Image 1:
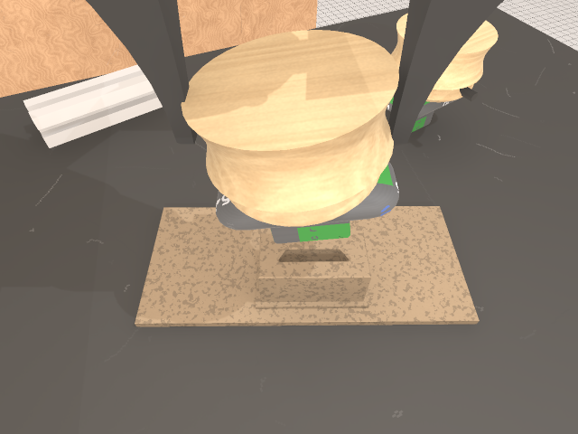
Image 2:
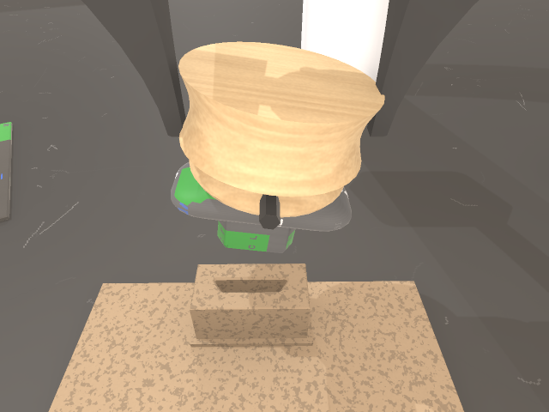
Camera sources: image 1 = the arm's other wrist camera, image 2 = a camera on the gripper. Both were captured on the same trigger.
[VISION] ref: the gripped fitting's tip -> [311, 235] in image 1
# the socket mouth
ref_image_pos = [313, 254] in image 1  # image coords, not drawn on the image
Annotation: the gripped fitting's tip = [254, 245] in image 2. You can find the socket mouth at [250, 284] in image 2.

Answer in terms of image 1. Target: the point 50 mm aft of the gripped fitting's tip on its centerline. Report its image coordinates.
[291, 110]
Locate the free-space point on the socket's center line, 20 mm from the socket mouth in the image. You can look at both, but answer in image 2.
[248, 245]
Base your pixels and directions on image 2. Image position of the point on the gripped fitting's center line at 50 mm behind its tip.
[278, 106]
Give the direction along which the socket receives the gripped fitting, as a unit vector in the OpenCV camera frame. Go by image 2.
[0.00, 0.77, 0.64]
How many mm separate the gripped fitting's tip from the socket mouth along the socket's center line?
16.3 mm
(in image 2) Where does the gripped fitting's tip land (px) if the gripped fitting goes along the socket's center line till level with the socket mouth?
[255, 277]
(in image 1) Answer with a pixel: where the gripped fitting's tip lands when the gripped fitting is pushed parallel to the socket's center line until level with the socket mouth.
[309, 261]
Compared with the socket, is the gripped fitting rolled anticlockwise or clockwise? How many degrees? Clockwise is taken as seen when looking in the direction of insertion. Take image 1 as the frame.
0°
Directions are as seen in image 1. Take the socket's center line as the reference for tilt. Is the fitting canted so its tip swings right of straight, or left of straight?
Right
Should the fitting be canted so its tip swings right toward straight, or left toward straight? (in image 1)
Left
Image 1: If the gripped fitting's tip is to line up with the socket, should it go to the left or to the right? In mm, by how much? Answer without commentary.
right, 1.2 mm
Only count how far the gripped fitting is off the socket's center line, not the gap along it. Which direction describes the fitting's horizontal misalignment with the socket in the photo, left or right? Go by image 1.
Left
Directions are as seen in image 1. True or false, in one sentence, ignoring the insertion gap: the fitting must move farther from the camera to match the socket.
True, it must move farther from the camera.
